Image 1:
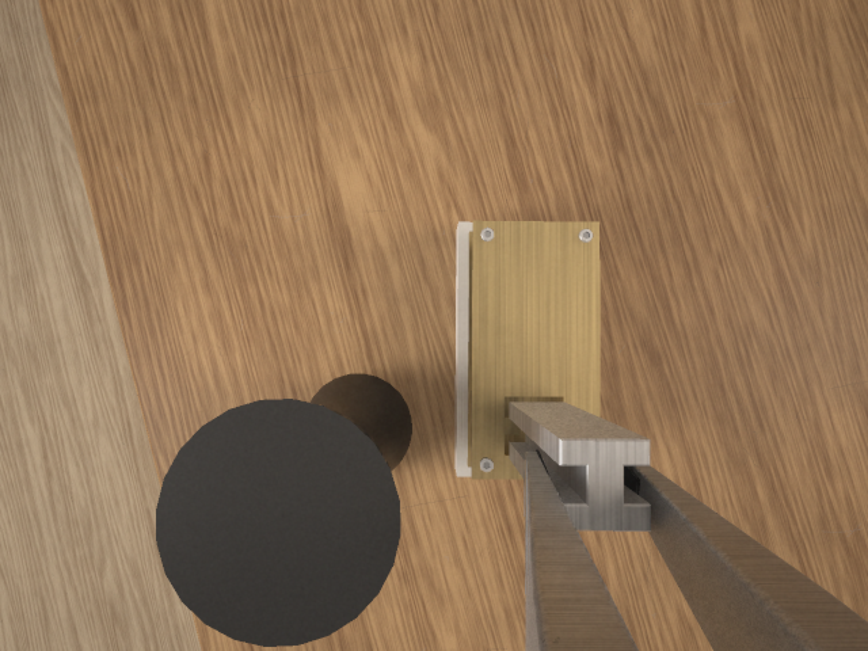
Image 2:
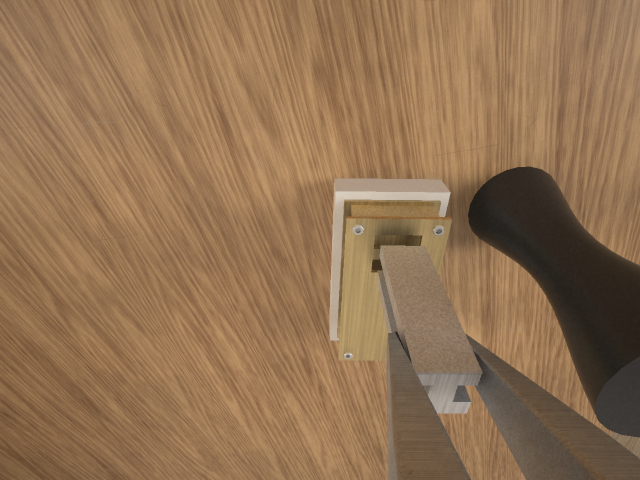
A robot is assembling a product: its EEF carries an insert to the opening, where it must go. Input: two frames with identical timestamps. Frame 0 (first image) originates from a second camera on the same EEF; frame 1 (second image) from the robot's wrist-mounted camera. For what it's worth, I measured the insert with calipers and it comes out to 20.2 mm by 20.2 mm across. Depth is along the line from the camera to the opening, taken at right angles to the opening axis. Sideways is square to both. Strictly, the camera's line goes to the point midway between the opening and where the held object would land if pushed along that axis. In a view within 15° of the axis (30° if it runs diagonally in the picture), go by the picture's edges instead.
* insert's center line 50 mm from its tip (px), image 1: [579, 464]
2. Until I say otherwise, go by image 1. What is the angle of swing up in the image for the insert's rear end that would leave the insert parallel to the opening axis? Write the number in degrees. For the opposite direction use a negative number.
0
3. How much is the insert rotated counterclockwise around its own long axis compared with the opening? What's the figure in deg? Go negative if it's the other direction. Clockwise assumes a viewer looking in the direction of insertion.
0
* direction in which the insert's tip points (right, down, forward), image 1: [-0.01, 0.04, 1.00]
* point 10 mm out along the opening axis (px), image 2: [399, 266]
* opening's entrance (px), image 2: [395, 254]
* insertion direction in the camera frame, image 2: [0.00, -0.54, 0.84]
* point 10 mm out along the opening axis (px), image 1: [540, 431]
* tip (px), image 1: [537, 430]
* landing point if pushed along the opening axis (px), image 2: [397, 254]
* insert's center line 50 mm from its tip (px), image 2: [426, 346]
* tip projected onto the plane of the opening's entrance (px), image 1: [532, 426]
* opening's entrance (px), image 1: [534, 426]
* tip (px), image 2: [399, 263]
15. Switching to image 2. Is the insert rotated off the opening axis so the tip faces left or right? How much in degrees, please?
0°
